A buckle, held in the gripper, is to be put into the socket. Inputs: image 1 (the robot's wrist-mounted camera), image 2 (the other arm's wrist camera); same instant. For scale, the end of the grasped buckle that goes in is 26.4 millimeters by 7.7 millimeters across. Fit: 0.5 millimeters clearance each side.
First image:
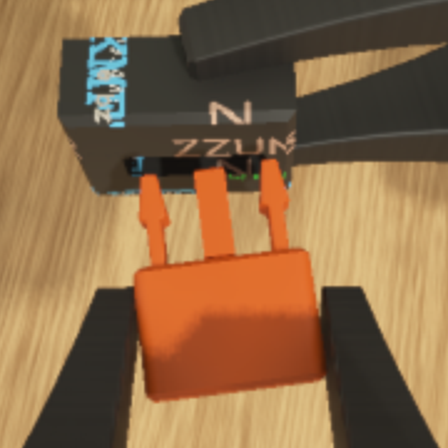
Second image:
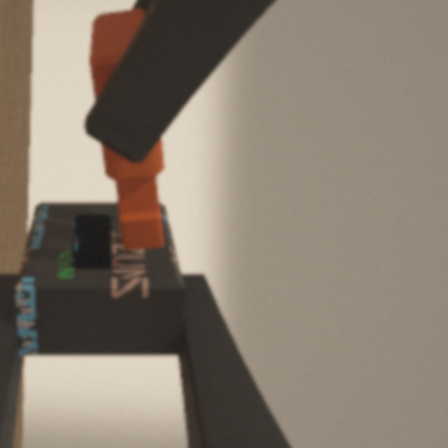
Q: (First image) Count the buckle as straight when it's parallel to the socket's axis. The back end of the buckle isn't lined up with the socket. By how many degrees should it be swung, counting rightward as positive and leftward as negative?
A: -7°
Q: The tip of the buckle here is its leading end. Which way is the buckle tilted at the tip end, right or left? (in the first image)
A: Left
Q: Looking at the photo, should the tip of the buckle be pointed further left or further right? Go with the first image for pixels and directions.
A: It should be pointed further right.
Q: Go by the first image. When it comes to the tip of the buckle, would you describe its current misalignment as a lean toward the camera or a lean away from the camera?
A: Toward
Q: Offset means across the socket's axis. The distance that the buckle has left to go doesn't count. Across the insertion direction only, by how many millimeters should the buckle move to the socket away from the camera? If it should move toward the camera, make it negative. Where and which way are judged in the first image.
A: +10.4 mm
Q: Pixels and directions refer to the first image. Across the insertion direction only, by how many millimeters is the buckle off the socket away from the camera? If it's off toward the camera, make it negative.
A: -10.4 mm
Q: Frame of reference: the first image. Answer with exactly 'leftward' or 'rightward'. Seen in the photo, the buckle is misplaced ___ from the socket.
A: rightward
